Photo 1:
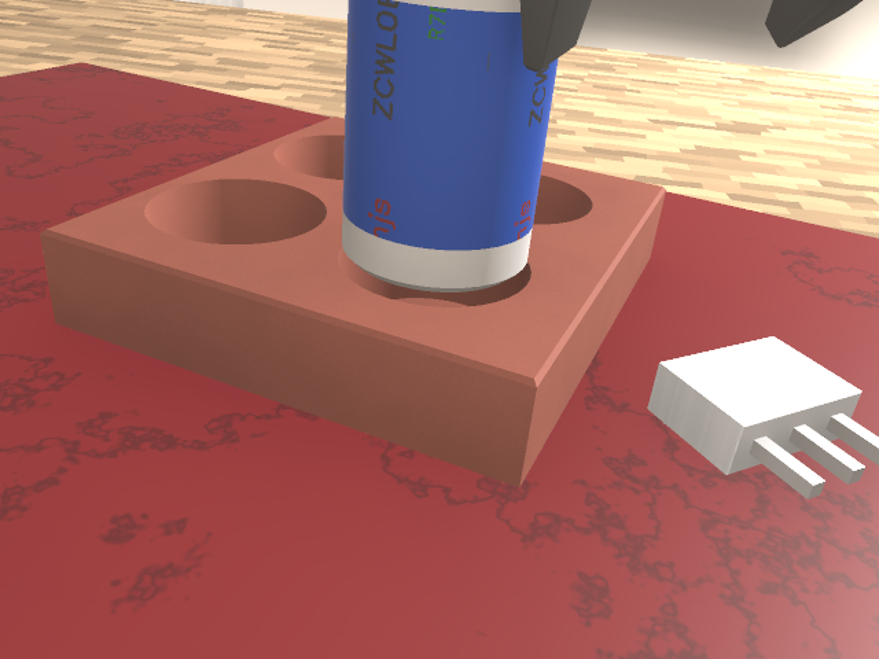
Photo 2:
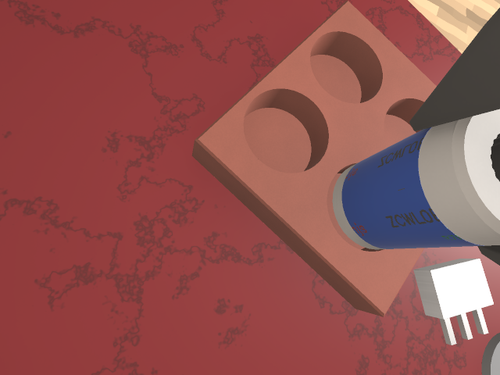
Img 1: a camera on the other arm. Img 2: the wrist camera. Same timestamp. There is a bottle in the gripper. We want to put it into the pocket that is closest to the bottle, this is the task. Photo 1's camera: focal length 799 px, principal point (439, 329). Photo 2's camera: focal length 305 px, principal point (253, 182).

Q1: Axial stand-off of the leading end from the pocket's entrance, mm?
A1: 2.1 mm

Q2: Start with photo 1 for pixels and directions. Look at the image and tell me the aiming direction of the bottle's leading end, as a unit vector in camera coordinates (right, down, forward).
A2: [-0.09, 0.87, 0.49]

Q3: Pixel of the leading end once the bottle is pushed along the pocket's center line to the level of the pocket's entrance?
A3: (433, 262)

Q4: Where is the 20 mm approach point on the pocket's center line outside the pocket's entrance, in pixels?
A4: (442, 181)

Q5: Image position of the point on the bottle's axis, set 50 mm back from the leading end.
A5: (454, 33)

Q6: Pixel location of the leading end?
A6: (434, 253)

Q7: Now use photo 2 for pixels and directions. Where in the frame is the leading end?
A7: (369, 205)

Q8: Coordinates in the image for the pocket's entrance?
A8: (367, 205)

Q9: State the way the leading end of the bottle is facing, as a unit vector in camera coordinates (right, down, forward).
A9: [-0.24, 0.23, 0.94]

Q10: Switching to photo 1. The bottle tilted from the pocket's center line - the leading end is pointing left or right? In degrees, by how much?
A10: 0 degrees

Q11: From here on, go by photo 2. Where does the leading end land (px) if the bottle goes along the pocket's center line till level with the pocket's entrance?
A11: (367, 206)

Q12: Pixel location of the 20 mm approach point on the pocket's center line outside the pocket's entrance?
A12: (394, 198)

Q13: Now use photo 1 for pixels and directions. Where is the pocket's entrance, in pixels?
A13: (435, 261)

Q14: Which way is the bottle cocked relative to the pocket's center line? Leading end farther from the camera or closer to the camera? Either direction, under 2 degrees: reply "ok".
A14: ok

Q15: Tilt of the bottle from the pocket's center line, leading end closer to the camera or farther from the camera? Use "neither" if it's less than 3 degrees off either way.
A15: neither

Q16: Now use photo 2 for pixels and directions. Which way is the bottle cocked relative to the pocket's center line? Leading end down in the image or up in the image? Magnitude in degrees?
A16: 0 degrees
